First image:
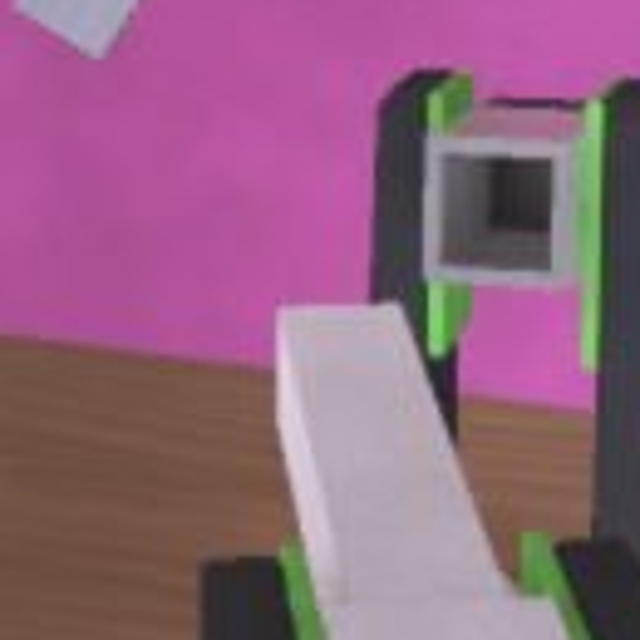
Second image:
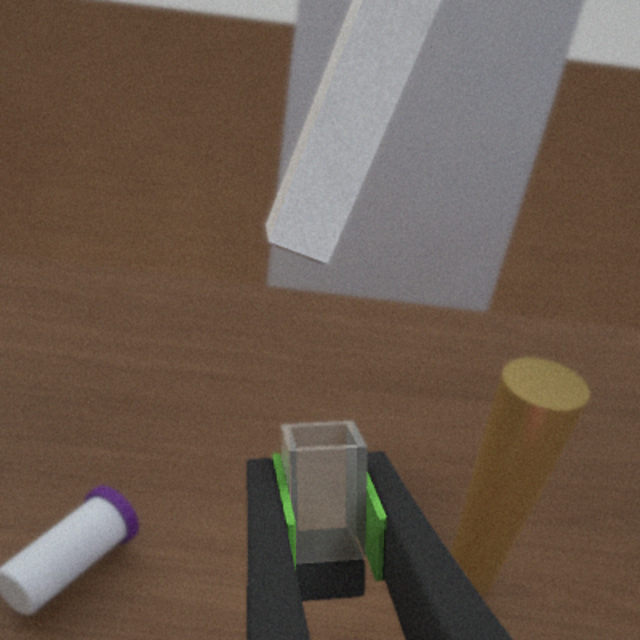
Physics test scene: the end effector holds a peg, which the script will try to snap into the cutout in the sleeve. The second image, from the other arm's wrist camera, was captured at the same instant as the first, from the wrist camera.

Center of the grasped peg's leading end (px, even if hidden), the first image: (337, 360)
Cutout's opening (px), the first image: (495, 212)
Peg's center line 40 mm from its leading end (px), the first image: (412, 620)
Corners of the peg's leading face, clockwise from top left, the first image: (283, 311), (391, 307), (390, 407), (283, 411)
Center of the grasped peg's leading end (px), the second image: (294, 247)
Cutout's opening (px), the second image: (322, 435)
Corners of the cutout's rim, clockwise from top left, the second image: (290, 426), (346, 423), (357, 444), (296, 447)
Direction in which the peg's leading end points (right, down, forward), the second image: [-0.37, 0.83, 0.42]
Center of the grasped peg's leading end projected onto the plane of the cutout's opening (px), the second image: (297, 450)
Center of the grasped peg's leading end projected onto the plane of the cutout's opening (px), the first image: (439, 279)
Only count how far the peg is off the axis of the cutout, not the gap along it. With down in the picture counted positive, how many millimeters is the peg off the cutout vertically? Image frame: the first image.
5.8 mm
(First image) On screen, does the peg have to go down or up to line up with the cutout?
Up
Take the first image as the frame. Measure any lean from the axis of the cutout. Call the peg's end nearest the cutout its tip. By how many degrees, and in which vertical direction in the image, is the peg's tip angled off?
9° up
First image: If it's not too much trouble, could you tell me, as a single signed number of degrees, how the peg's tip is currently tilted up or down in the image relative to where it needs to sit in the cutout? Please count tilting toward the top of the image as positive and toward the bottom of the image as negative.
+9°
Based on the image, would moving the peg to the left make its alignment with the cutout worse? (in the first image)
Yes
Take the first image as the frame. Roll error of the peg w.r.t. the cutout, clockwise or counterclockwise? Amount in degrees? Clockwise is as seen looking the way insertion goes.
Clockwise, 1 degree
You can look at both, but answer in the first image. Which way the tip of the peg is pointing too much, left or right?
It points too much to the left.
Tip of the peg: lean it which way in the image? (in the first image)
Right
